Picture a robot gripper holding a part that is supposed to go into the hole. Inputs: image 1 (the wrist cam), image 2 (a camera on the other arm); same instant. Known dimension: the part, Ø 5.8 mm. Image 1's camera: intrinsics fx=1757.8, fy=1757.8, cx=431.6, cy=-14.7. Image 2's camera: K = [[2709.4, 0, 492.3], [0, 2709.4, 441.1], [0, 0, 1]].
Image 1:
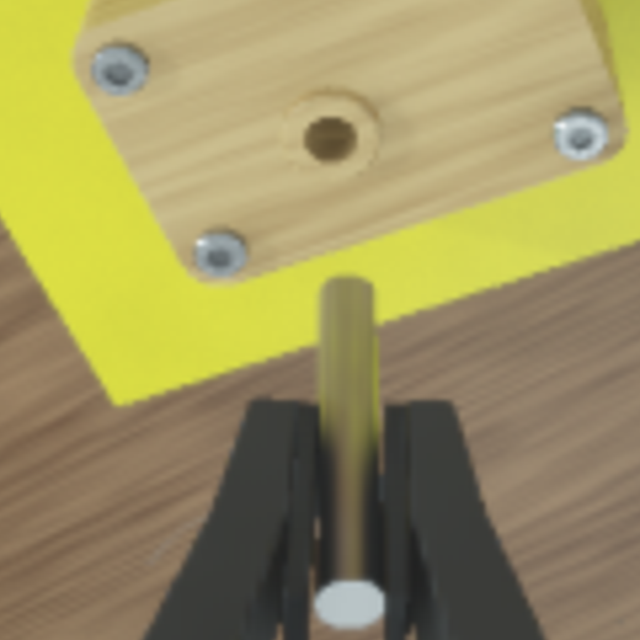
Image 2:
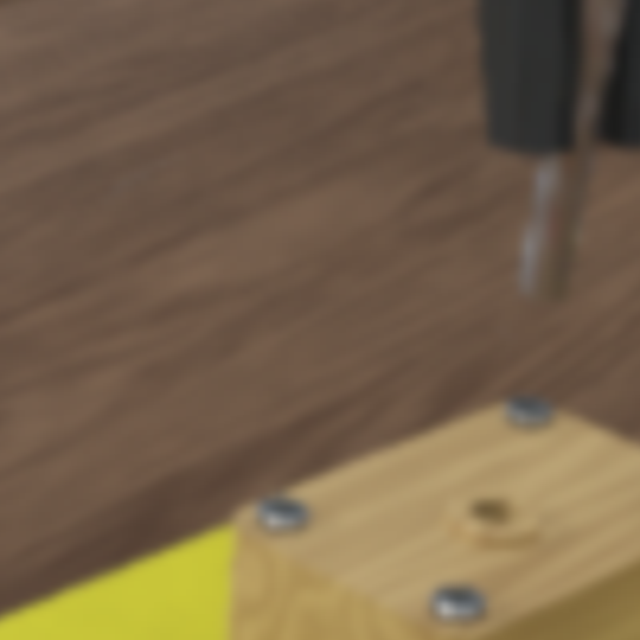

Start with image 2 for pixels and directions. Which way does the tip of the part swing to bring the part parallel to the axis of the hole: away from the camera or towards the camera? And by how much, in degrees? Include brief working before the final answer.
If it were straight, the part would be seen about 68° from end-on
It's seen about 65° from end-on
Its back end leans 68 - 65 = 3° towards the camera, so its tip points away from the camera
Answer: 3° towards
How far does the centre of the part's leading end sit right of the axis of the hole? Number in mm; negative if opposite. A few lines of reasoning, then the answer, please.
Tip at [542, 290], hole at [495, 511]
Gap along the axis ≈ 28.4 mm
Pushed straight in, it lands at [516, 509]
Its miss has a component of 21.0 px right
Scale that way ≈ 8.37 px/mm
Offset = 21.0 / 8.37 = 2.5 mm
Answer: 2.5
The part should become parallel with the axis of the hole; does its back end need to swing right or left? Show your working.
Tip at [542, 290]
30 mm back along its center line: [590, 46]
If it were straight, that would be at [571, 39]
The difference has a component of 19.7 px right
At about 9.07 px/mm, that's 19.7 / 9.07 = 2.2 mm
Its back end leans asin(2.2 / 30) = 4° that way, so its tip points left
Answer: Left
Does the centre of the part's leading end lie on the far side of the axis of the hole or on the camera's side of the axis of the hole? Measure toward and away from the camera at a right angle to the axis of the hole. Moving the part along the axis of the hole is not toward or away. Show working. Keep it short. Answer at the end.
Image 2: tip at [542, 290], hole at [495, 511]
Image 1: tip at [347, 295], hole at [331, 140]
Let g be the gap along the axis, d the offset away from image 2's camera, and s the offset to the right in image 2
s ≈ 2.5 mm
In image 2 it looks 25.9 mm out along the axis: 0.89 g + 0.45 d = 25.9
In image 1 it looks 15.4 mm out along the axis: 0.54 g - 0.75 d + 0.38 s = 15.4
Solving: g = 28.5 mm, d = 1.2 mm
Answer: Far side
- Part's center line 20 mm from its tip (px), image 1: [348, 444]
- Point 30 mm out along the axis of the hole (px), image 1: [318, 302]
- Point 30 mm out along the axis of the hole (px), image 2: [521, 278]
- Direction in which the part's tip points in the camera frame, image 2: [-0.17, 0.87, 0.47]
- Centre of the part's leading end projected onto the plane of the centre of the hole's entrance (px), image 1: [355, 142]
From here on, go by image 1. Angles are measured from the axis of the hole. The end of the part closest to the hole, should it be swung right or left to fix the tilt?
It should be swung right.
